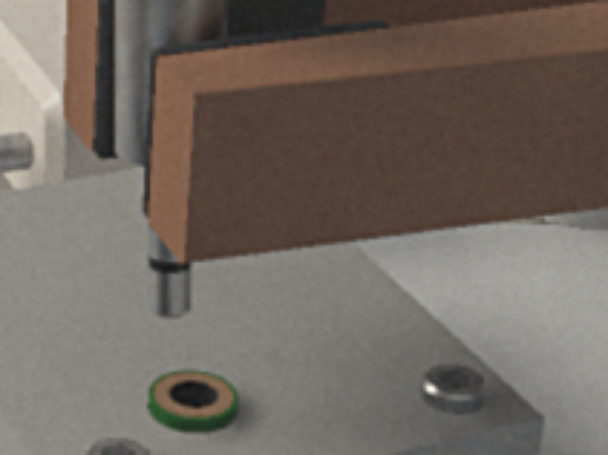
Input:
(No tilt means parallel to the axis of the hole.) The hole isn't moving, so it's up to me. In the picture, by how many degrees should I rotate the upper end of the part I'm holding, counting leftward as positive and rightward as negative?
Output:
-3°
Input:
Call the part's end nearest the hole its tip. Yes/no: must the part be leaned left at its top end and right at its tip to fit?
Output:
no
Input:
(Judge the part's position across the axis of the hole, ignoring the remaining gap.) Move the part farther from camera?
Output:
Yes
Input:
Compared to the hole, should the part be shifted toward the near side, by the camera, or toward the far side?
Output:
Toward the far side, 0.9 mm.
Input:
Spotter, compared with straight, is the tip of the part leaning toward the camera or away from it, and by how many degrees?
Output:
Toward the camera, 7°
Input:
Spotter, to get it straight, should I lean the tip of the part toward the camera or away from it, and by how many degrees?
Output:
Away from the camera, 7°
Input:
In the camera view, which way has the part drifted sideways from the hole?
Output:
To the left
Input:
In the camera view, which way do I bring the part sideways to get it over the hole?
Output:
To the right
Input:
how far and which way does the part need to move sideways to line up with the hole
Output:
2.4 mm right
